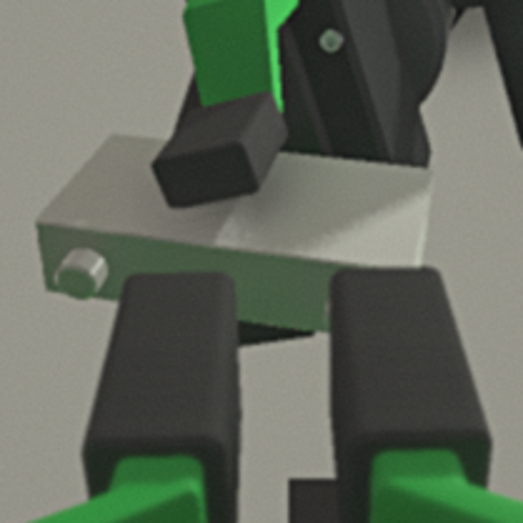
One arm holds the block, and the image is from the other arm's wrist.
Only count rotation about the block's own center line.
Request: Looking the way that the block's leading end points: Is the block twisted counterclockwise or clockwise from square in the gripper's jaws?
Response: Counterclockwise

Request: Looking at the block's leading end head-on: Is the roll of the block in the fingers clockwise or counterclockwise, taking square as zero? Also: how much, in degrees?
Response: 20 deg clockwise

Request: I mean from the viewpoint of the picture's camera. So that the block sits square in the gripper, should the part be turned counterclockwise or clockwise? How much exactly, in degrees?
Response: 20 deg counterclockwise

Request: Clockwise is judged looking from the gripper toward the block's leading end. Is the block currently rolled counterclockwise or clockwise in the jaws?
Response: Counterclockwise
